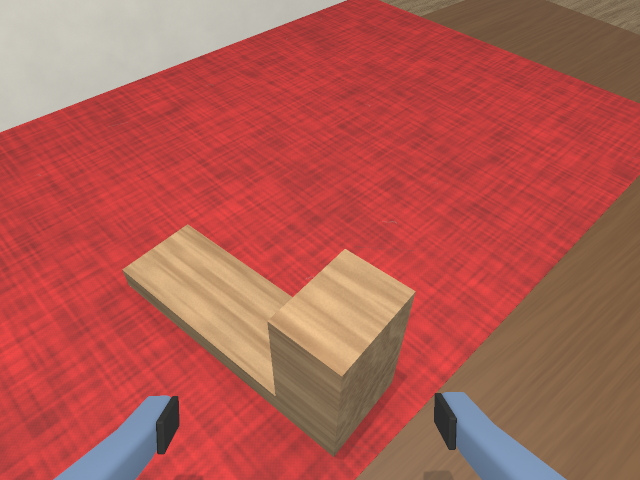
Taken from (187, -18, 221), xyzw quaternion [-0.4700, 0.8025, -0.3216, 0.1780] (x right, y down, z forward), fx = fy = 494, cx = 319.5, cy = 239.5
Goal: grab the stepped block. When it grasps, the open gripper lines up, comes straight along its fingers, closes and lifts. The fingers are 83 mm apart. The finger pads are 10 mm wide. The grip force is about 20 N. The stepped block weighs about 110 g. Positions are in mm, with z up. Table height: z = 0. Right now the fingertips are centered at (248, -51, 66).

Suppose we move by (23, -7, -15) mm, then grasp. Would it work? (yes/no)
no
